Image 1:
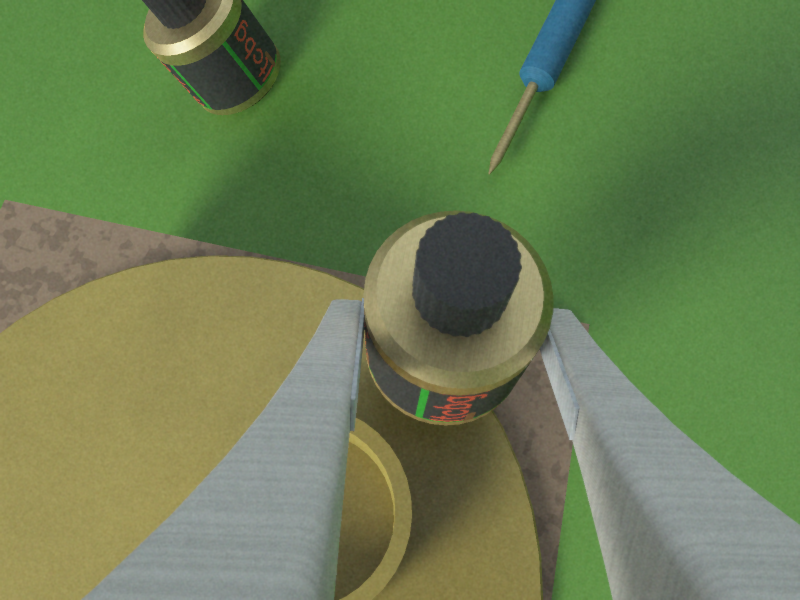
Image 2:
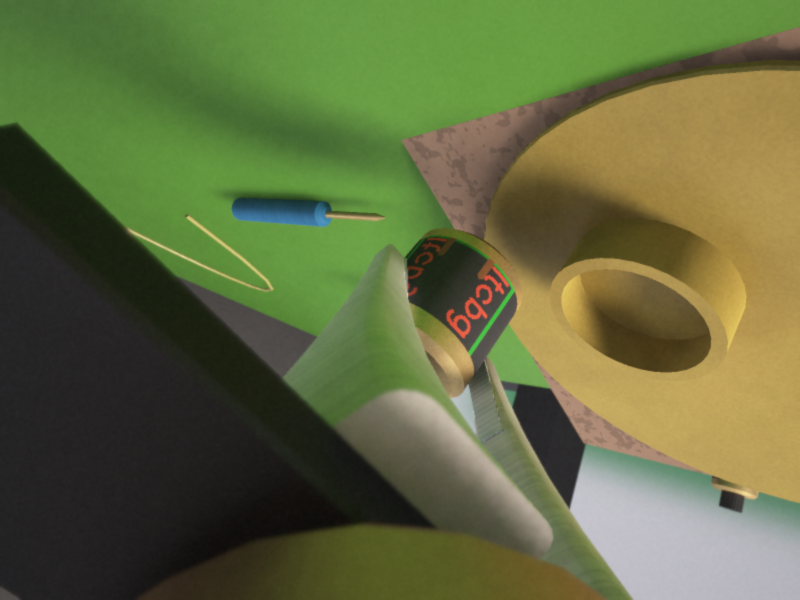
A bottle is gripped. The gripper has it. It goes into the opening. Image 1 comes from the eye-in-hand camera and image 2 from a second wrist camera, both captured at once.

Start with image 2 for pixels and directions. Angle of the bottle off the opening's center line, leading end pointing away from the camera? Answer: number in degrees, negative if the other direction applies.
0
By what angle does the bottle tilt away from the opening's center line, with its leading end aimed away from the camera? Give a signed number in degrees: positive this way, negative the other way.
0
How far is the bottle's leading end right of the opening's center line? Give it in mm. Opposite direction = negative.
-37.6
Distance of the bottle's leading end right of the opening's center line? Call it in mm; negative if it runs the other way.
-37.6
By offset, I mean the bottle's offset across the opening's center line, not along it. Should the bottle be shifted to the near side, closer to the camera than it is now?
Yes
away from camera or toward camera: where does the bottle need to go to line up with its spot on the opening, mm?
toward camera, 11.2 mm
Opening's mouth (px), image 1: (304, 511)
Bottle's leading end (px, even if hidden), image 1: (443, 350)
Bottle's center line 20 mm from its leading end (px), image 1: (453, 315)
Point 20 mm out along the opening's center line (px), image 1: (294, 498)
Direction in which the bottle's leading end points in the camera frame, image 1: [-0.03, 0.35, 0.94]
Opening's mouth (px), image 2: (630, 323)
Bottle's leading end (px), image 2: (472, 269)
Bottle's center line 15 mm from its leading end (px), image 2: (440, 311)
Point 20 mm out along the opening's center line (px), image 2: (594, 392)
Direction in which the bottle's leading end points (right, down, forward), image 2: [0.56, -0.70, 0.45]
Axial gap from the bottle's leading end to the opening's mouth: 2.0 mm
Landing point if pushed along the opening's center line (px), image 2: (476, 263)
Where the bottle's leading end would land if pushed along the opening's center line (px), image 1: (442, 353)
